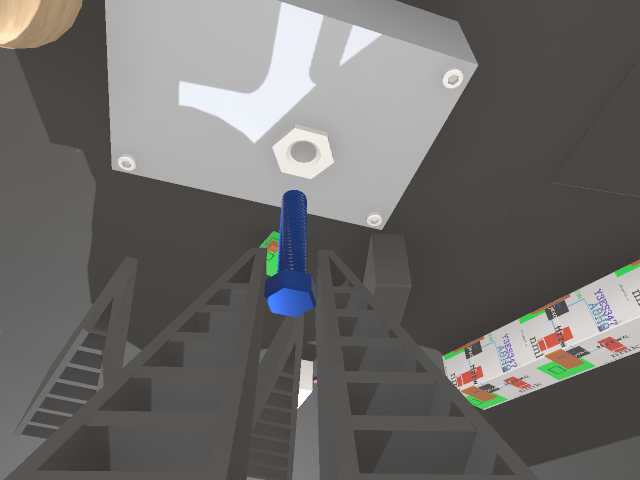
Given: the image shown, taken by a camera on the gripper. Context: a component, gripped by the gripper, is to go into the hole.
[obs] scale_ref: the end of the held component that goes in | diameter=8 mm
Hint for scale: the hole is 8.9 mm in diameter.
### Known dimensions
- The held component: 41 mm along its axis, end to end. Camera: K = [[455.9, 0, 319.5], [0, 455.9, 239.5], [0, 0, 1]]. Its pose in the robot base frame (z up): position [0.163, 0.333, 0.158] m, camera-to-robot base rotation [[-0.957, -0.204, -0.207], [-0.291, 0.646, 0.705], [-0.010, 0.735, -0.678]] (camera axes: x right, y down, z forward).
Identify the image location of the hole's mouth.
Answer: [303, 154]
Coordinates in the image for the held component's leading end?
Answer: [294, 198]
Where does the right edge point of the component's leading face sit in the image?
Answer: [306, 199]
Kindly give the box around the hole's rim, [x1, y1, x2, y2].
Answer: [290, 144, 316, 165]
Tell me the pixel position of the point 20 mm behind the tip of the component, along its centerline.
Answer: [292, 244]
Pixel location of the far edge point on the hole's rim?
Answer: [302, 165]
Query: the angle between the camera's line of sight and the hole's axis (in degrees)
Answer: 37
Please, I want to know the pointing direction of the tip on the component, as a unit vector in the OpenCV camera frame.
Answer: [-0.01, -0.71, 0.70]
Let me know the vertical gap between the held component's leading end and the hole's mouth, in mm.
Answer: 18
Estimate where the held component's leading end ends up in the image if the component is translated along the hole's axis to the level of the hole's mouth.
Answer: [296, 163]
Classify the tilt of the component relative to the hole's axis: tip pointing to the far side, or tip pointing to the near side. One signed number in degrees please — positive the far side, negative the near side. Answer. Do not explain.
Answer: 2
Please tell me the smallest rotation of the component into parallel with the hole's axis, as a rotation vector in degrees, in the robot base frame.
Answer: [-2, 1, 0]
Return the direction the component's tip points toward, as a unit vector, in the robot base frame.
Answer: [0.01, 0.04, -1.00]
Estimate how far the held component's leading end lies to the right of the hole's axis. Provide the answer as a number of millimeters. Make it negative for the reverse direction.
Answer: -2
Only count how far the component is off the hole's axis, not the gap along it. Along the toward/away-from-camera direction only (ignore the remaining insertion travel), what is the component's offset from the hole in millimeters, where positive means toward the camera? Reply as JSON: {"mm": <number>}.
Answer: {"mm": -4}
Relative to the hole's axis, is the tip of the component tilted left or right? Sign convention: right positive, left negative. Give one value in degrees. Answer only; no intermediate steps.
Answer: -1
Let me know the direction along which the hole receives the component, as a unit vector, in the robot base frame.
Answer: [0.00, 0.00, -1.00]
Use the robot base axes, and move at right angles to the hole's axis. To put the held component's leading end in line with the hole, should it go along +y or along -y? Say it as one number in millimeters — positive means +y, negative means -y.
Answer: -4
